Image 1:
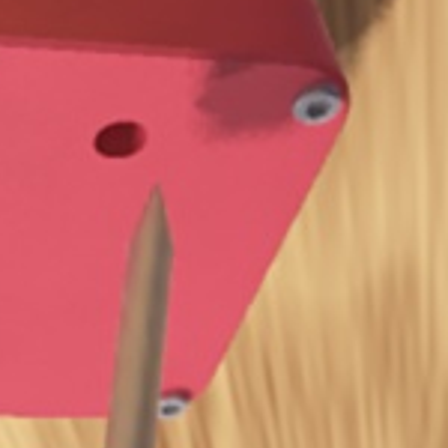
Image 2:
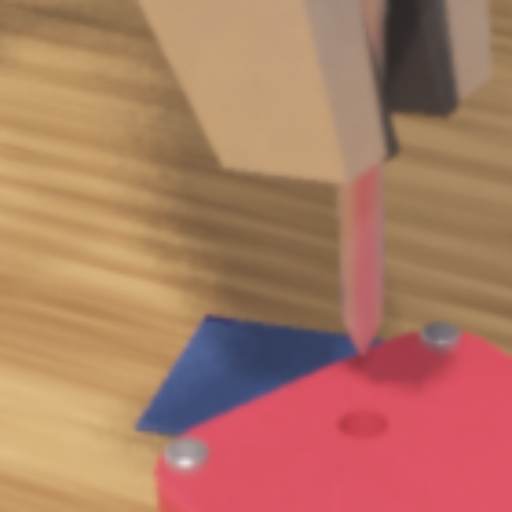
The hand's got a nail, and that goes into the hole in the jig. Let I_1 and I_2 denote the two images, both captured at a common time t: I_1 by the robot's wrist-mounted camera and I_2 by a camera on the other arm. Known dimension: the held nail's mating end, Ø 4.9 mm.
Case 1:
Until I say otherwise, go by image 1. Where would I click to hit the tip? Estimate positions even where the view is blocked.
[157, 184]

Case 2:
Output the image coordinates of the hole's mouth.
[120, 140]

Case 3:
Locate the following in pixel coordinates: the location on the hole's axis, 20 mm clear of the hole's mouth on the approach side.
[154, 283]

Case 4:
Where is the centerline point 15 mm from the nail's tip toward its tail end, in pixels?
[143, 313]

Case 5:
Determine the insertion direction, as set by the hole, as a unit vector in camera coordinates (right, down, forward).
[-0.11, -0.73, 0.67]

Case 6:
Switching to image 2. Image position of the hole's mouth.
[363, 424]

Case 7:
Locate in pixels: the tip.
[362, 352]

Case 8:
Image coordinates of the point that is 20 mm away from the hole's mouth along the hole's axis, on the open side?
[362, 284]

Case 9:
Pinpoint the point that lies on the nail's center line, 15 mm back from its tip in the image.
[361, 271]

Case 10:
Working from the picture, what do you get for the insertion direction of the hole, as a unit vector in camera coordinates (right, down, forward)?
[-0.04, 0.79, 0.61]

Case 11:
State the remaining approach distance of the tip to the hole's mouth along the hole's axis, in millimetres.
8.6 mm

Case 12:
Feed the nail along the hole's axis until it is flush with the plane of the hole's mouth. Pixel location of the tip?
[363, 410]

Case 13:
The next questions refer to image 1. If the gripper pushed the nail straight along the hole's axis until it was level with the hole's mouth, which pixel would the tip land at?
[143, 126]

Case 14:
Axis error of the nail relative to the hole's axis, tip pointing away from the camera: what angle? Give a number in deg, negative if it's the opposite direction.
-9

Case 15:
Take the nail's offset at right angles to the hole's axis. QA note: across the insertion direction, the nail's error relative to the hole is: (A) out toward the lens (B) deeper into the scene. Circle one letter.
A

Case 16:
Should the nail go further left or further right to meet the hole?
left

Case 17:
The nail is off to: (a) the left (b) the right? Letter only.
b
